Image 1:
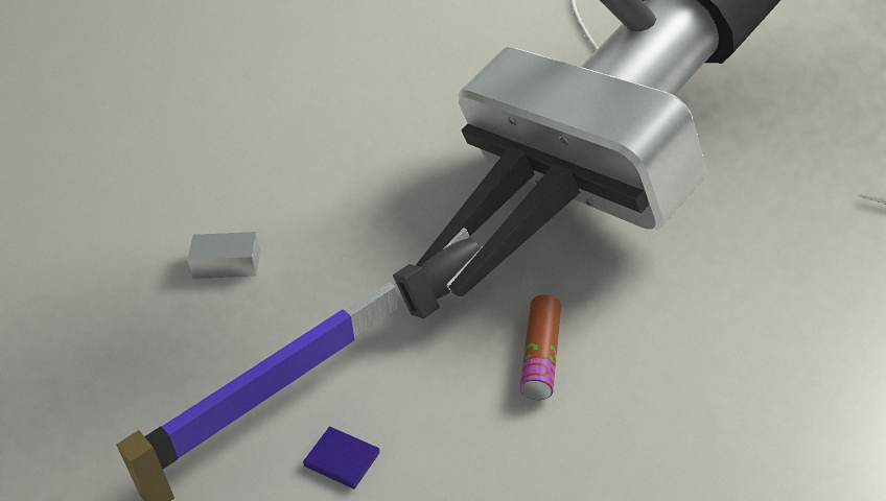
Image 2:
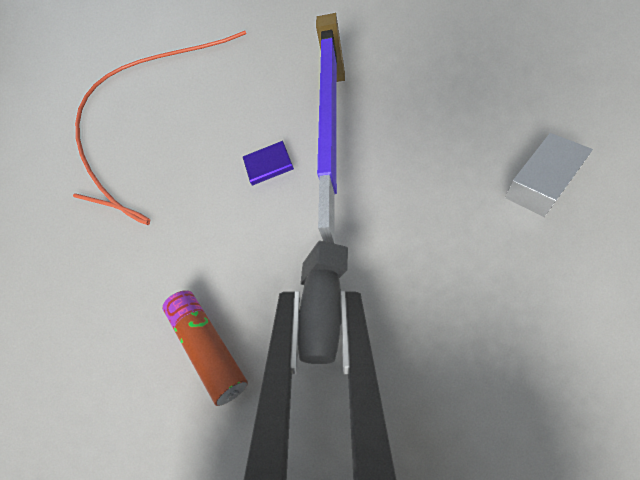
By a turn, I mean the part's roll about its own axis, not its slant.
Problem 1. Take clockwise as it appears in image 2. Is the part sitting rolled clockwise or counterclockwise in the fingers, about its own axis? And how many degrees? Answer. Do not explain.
18.9 degrees clockwise
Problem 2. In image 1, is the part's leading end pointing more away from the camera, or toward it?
Toward
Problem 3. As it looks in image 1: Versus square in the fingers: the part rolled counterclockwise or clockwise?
Counterclockwise
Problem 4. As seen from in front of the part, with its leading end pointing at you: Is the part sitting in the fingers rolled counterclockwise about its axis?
Yes
